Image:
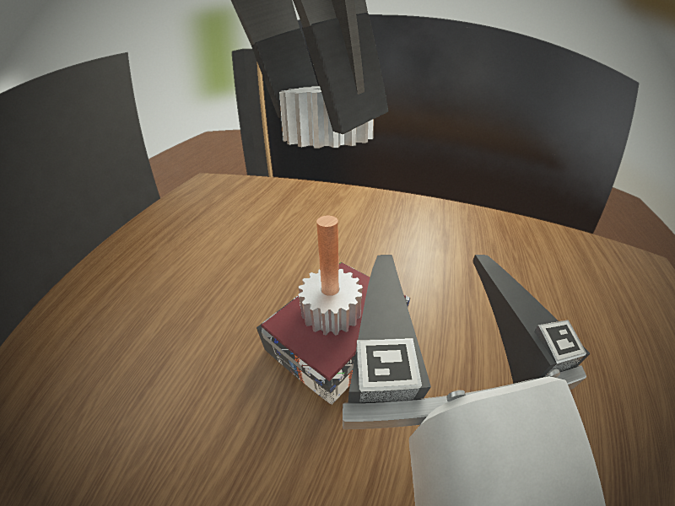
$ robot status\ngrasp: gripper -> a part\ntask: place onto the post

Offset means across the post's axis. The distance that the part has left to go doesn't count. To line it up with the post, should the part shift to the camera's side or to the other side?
the camera's side
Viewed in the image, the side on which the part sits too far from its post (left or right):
Right
